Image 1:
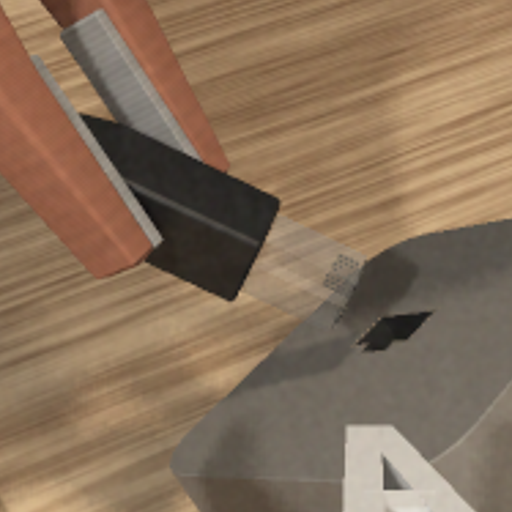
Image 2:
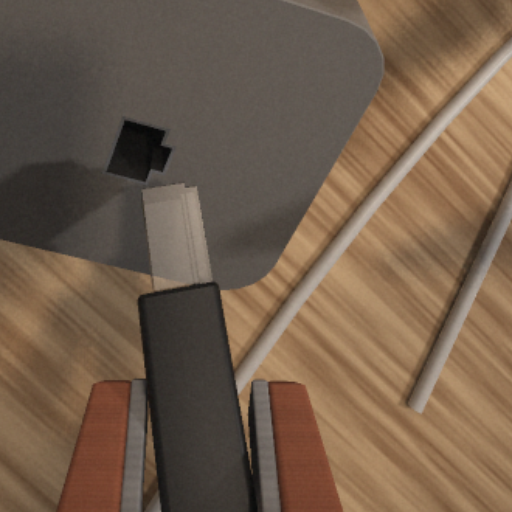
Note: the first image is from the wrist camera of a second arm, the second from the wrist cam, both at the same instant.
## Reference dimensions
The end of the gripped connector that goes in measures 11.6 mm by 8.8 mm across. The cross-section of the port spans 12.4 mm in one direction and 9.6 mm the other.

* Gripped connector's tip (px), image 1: [348, 294]
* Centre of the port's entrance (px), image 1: [394, 328]
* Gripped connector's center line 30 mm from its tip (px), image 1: [167, 209]
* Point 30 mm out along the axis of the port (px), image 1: [295, 168]
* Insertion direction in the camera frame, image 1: [0.50, 0.83, 0.26]
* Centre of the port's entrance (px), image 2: [135, 151]
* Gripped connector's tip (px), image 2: [162, 193]
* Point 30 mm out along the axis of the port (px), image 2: [113, 299]
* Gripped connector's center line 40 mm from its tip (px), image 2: [204, 495]
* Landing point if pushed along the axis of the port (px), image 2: [165, 153]
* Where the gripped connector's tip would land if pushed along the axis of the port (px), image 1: [381, 347]

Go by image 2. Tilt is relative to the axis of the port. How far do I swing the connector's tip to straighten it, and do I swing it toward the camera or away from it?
32°, away from the camera

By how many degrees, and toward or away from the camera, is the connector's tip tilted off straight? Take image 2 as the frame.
32 degrees, toward the camera.

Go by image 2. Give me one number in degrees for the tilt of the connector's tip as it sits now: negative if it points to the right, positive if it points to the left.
+14°

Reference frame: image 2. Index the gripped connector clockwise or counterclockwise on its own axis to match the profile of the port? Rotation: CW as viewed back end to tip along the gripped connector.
Clockwise

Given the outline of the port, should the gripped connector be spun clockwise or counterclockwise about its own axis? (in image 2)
Clockwise

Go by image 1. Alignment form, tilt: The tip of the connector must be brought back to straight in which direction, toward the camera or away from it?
The tip must be brought back 11° away from the camera.

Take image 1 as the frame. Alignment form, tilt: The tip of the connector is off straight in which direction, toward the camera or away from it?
The tip is off straight by 11° toward the camera.
